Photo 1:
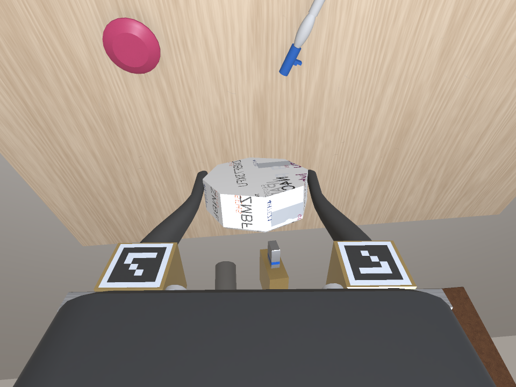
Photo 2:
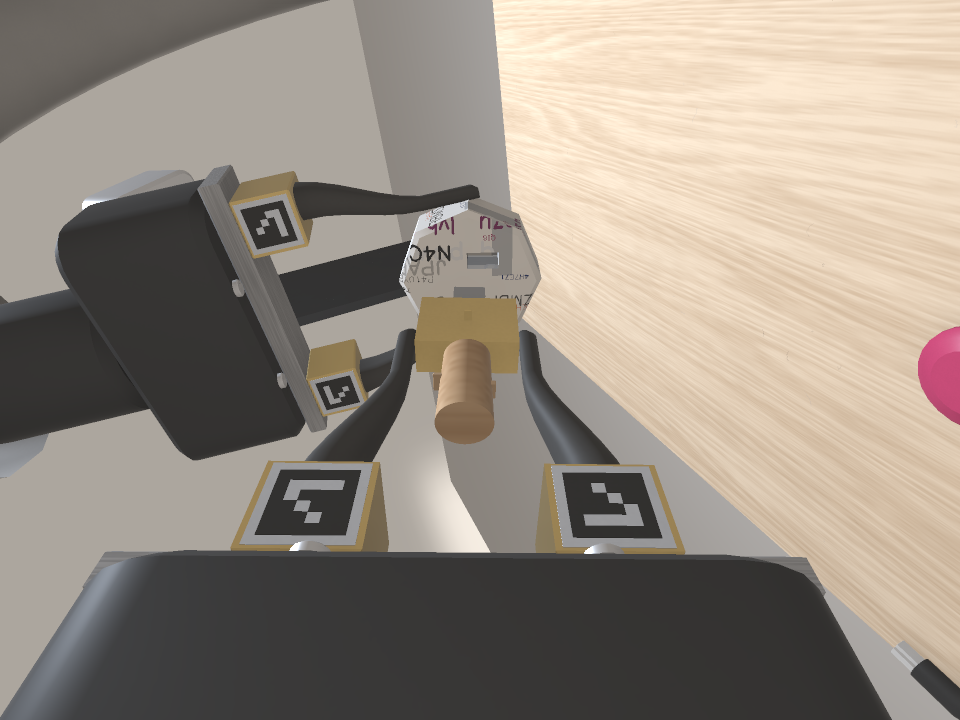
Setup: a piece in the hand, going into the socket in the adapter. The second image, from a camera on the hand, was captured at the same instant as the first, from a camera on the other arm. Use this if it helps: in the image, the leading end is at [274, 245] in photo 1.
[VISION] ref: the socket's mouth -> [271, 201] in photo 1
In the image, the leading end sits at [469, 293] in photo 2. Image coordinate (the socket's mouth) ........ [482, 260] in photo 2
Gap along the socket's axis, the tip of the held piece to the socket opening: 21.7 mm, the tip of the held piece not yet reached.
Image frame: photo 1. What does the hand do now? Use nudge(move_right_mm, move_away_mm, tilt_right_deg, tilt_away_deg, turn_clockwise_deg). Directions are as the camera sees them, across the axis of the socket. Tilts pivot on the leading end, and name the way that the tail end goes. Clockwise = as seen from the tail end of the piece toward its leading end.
nudge(-0.7, 3.7, 3, 1, -2)
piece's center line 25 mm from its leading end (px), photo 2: [467, 345]
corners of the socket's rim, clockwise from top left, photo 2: [466, 253], [498, 252], [498, 268], [467, 269]
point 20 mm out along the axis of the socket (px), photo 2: [483, 290]
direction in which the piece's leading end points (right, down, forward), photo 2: [0.00, -0.60, 0.80]
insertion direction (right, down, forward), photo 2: [0.00, -0.56, 0.83]
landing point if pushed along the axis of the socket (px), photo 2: [470, 261]
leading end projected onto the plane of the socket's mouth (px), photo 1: [273, 205]
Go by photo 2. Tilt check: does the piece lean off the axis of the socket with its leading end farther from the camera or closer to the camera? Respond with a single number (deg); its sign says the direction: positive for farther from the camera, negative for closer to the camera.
-3
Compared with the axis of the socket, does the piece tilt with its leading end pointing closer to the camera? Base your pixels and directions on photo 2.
yes
